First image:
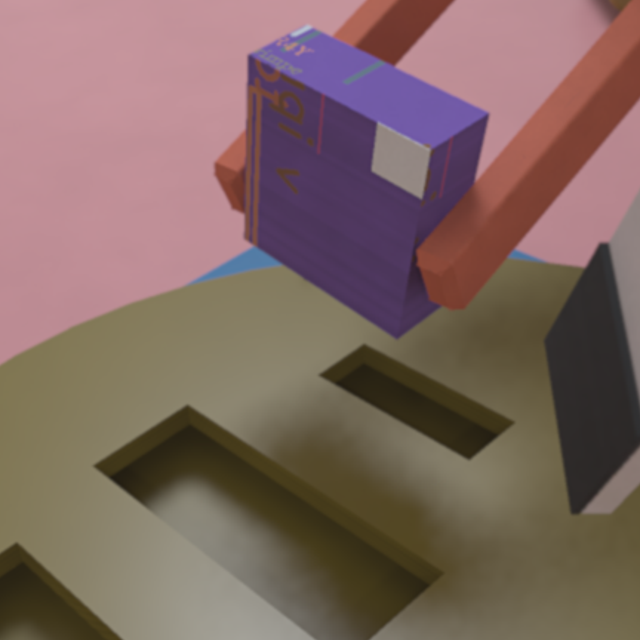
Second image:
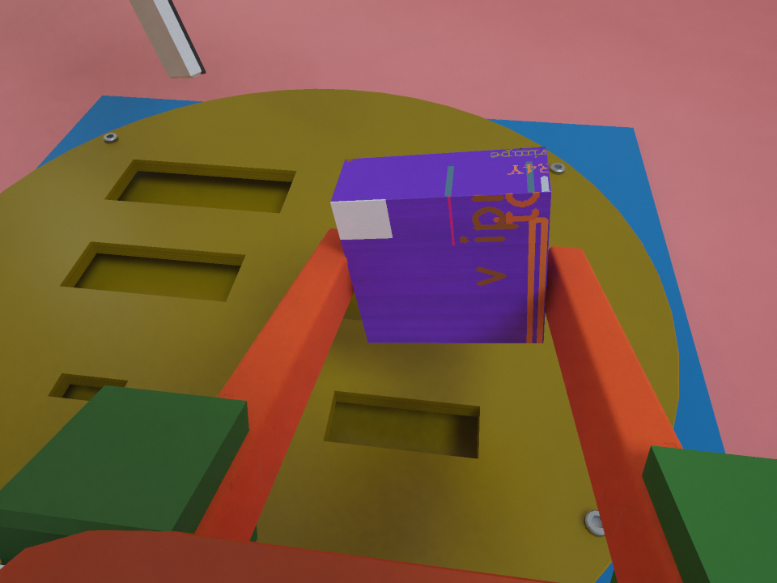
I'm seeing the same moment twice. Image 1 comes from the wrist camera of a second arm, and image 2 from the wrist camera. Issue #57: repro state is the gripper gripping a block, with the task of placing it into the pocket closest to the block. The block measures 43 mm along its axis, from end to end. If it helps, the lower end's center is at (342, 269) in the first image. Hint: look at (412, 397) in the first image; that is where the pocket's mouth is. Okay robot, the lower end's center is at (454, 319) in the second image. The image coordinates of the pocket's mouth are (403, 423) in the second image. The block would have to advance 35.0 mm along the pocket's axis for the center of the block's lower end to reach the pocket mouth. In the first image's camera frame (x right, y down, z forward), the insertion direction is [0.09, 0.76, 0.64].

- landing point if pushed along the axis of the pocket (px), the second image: (446, 394)
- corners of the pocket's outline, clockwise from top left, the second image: (334, 390), (480, 406), (478, 458), (323, 441)
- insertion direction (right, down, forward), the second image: [0.01, 0.67, 0.74]
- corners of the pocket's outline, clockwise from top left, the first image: (317, 375), (364, 343), (516, 422), (469, 460)
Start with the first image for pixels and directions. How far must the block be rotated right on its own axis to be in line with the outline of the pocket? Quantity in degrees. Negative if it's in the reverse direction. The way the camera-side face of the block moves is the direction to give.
0
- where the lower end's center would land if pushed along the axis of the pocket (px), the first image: (342, 399)
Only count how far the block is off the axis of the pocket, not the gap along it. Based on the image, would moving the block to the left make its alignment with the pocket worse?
Yes
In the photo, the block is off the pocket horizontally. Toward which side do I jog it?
The right side
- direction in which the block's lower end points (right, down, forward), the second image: [0.15, 0.71, 0.69]
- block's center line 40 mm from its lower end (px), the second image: (440, 187)
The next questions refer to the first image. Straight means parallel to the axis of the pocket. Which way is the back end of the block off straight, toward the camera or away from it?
Toward the camera, by 7°.
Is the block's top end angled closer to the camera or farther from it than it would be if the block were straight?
It's angled closer to the camera.
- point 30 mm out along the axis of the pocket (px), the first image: (419, 287)
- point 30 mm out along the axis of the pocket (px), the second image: (404, 362)
